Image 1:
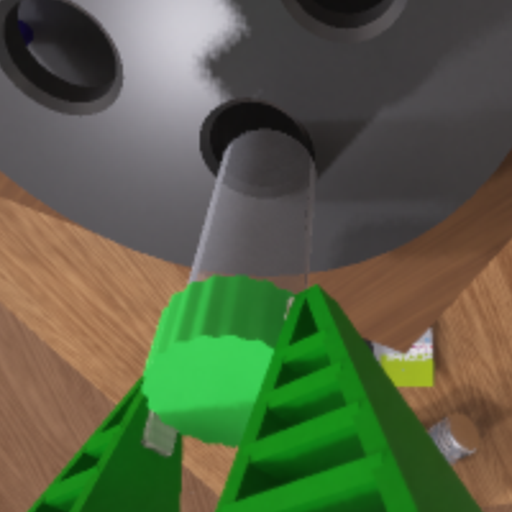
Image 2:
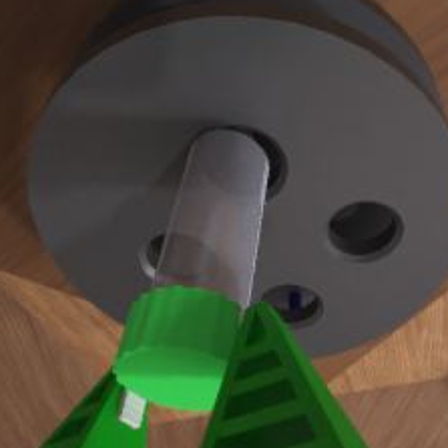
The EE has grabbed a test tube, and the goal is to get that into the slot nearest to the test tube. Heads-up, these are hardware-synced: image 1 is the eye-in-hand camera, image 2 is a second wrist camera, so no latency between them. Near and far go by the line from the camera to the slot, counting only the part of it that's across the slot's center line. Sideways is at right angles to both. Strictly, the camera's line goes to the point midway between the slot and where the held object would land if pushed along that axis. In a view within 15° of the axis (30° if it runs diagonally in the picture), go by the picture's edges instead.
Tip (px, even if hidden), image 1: (269, 170)
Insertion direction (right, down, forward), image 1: [0.03, -0.74, 0.67]
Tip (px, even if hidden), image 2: (230, 161)
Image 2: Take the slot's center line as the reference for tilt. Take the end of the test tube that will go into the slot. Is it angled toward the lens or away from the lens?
Toward the lens
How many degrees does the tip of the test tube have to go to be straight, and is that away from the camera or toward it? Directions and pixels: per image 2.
4.3°, away from the camera
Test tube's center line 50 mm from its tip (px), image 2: (191, 340)
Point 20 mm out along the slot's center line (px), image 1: (239, 214)
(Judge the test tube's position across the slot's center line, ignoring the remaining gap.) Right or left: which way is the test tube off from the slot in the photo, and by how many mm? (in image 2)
Left, 2.7 mm
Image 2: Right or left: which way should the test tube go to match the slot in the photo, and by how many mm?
Right, 2.7 mm
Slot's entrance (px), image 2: (241, 168)
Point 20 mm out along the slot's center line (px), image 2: (235, 223)
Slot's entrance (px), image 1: (257, 151)
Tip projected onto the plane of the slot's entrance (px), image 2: (230, 156)
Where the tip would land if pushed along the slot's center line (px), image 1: (271, 164)
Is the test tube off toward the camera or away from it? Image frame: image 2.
toward
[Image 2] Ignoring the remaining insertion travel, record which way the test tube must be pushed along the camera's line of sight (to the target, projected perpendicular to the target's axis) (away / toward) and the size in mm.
Away, 2.6 mm
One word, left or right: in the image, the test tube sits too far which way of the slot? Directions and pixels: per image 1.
right
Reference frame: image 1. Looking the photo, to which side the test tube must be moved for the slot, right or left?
Left
